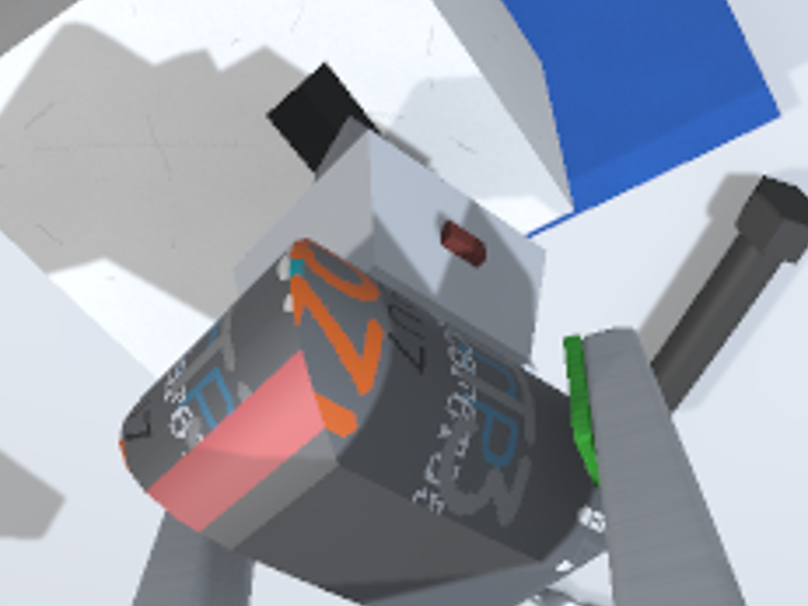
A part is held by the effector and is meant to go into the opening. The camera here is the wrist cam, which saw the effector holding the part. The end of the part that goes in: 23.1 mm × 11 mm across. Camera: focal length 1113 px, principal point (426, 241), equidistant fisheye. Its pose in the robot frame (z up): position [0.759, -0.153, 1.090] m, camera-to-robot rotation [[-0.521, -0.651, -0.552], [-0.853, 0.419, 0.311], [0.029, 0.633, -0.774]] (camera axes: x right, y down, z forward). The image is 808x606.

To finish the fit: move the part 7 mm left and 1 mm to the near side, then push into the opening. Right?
Not yet. Roll the part 17 deg clockwise, as seen from its back end. Then make that move, and guide it straight in.

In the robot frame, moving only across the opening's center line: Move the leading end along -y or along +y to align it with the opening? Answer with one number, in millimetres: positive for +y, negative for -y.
5

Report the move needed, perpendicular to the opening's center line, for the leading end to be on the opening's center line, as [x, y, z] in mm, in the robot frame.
[5.3, 5.4, 0.0]

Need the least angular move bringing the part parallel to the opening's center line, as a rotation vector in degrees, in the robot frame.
[-1, 1, 0]

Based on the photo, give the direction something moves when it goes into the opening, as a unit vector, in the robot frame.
[0.00, 0.00, -1.00]
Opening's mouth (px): (337, 142)
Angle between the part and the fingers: 3 deg
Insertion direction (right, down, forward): [-0.03, -0.63, 0.77]
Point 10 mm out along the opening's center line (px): (335, 181)
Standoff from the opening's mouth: 7 mm
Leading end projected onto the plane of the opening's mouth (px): (386, 150)
